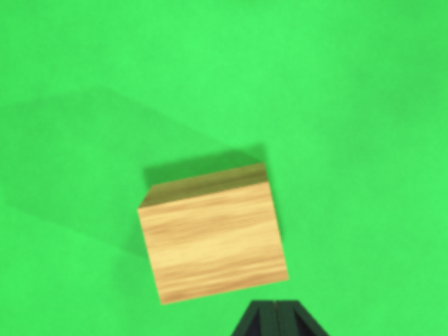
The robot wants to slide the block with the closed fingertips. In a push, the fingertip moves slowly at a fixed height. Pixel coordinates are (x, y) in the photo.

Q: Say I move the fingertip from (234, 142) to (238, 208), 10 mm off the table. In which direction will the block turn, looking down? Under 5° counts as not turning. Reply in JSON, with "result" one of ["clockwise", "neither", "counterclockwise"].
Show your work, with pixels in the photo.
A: In the photo, it goes mostly down.
The center of mass is at (215, 229). Projected to the push's height, it's at (216, 221).
The push's line passes right of the center of mass.
Pushing down, right of the center of mass, turns it clockwise.
Answer: {"result": "clockwise"}
